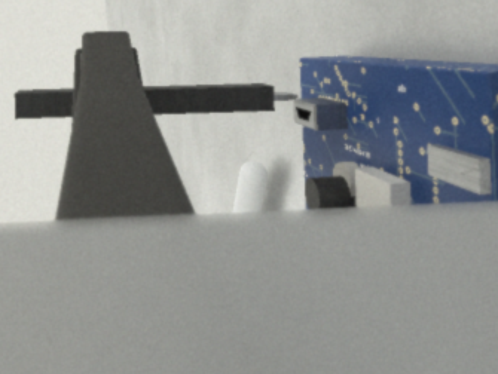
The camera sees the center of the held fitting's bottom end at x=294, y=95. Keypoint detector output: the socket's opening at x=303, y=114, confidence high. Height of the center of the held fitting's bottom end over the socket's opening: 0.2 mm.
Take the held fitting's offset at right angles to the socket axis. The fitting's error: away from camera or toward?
Away from the camera.
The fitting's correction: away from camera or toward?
Toward the camera.
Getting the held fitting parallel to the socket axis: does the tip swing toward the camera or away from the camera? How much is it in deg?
2.1° away
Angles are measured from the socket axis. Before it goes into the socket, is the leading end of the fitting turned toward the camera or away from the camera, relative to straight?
toward
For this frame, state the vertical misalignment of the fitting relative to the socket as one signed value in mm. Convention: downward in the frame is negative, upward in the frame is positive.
+3.9 mm
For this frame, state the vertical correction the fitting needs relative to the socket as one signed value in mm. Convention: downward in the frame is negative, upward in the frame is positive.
-3.9 mm
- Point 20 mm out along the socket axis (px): x=207, y=120
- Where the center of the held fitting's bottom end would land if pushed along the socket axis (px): x=296, y=95
